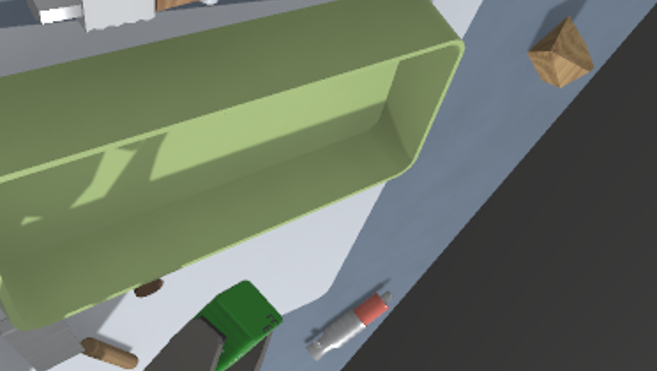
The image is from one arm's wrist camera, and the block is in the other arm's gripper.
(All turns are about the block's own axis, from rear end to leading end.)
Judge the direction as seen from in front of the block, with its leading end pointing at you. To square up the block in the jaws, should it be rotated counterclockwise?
No
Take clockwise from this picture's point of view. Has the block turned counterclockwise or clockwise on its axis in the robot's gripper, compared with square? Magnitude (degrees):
Counterclockwise, 8 degrees
